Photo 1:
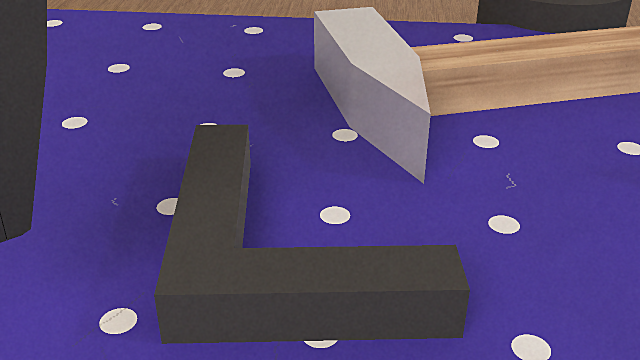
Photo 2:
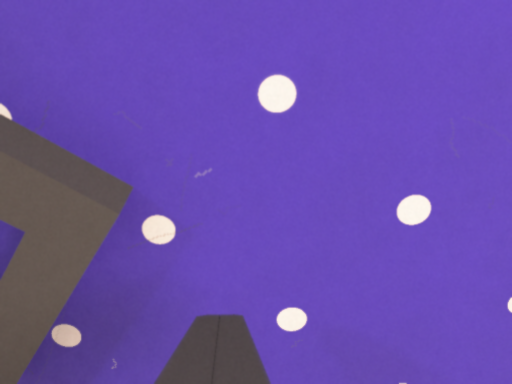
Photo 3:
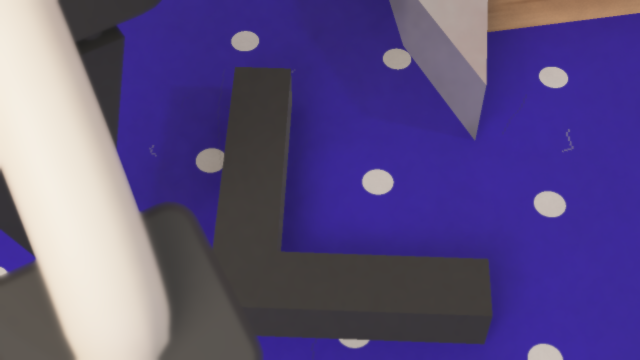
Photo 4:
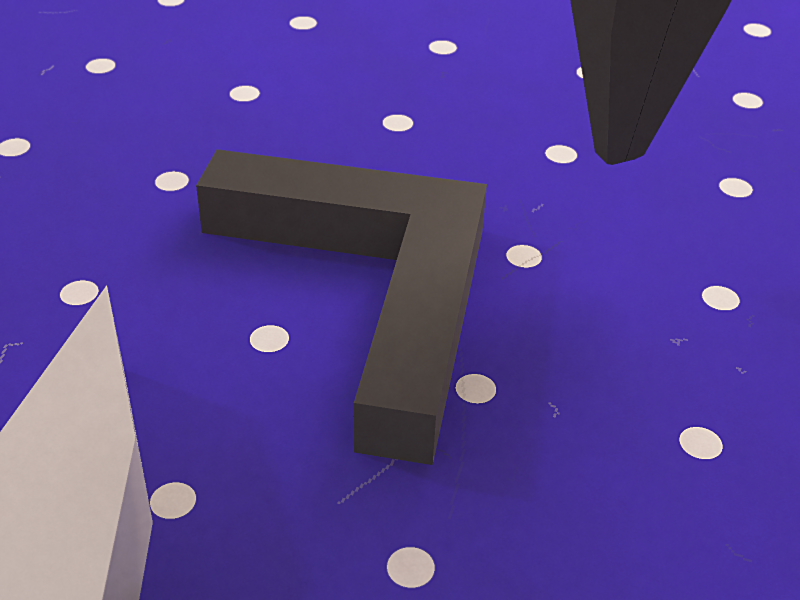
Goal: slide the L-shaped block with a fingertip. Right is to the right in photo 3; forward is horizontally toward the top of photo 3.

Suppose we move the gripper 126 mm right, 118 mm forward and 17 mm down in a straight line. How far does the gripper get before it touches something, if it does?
About 146 mm
